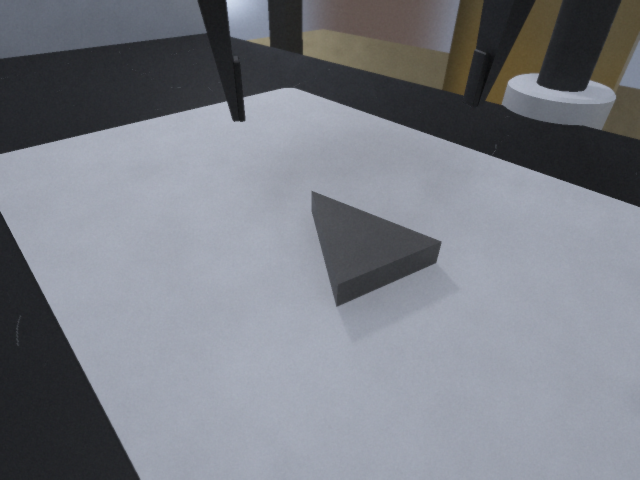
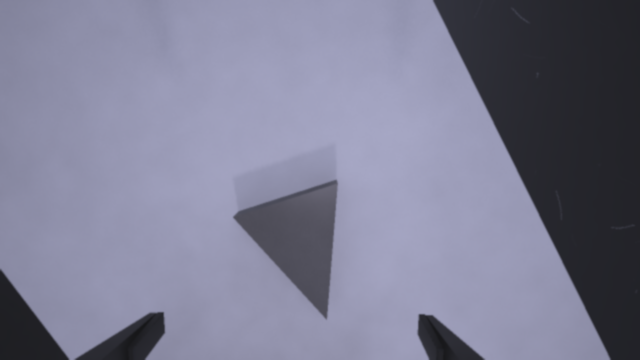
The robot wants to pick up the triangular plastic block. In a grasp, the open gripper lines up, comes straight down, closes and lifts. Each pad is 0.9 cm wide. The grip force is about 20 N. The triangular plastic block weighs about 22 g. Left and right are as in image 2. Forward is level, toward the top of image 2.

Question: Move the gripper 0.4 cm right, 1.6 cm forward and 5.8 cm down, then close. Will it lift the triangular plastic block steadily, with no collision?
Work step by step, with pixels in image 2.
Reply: Open fingertips: [217, 231] and [395, 233]
Their height above the table: 0.6 cm
Way in: clear.
The fingers overlap it by 0.7 cm from their tips.
Width at the pads: 4.2 cm
Once gripped, the pads press on it about 20° from head-on.
Weight: about 22 g
Center of mass: [300, 238], 0.5 cm horizontally from the middle of where it's gripped
The pads can hold that.
Answer: Yes

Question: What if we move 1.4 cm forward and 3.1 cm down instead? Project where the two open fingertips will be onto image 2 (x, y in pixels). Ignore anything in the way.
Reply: [192, 256] and [400, 257]
